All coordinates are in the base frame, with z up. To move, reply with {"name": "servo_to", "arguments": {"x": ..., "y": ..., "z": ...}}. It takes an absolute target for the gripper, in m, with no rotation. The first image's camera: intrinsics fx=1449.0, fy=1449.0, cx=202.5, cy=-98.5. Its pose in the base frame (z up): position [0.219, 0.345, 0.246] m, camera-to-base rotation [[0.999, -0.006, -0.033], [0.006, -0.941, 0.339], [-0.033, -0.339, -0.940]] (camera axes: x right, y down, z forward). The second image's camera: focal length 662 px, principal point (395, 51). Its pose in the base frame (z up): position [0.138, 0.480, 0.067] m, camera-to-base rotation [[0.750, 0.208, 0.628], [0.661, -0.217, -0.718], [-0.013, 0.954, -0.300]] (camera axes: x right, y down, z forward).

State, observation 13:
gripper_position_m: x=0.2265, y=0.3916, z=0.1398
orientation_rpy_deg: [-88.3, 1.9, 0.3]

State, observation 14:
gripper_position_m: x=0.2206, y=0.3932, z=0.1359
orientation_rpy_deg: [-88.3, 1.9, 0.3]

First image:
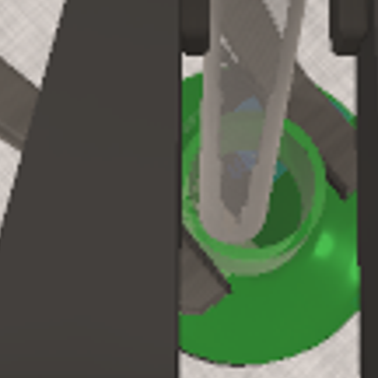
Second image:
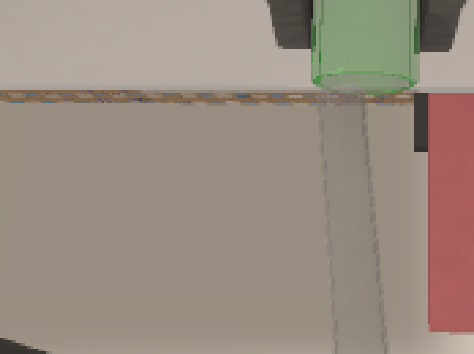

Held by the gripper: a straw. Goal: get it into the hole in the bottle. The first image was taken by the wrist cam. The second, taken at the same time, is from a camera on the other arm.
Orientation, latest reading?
[-88.3, 1.9, 0.3]
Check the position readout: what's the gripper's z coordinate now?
0.1359
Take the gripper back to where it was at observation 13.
{"name": "servo_to", "arguments": {"x": 0.2265, "y": 0.3916, "z": 0.1398}}
